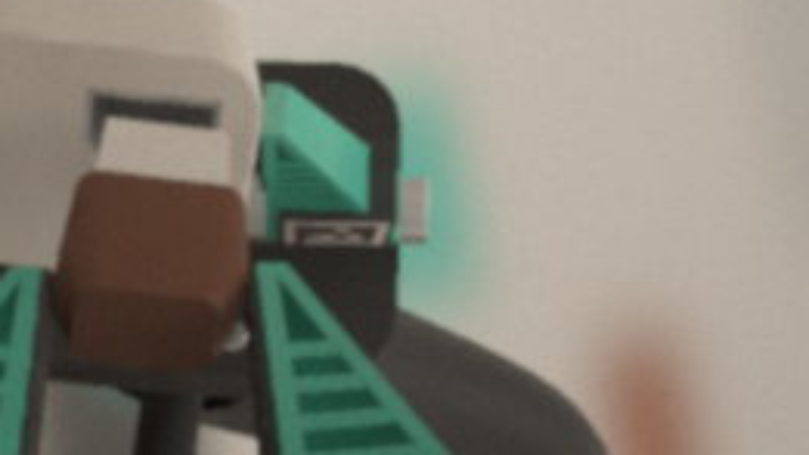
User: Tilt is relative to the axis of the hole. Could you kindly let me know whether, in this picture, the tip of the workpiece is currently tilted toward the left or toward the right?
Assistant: The tip is tilted toward the right.
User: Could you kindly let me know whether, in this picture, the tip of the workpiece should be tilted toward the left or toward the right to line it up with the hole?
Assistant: The tip should be tilted toward the left.
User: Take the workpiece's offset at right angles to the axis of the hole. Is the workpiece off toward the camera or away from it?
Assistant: away
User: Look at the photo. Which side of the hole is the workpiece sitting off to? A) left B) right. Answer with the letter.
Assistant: B
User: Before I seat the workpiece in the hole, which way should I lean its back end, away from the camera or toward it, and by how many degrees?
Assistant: Away from the camera, by 1.8 degrees.
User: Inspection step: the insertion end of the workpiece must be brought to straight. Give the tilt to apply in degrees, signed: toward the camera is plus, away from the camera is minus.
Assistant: 1.8°
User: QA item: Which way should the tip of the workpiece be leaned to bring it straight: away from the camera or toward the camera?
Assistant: The tip should be leaned 1.8° toward the camera.
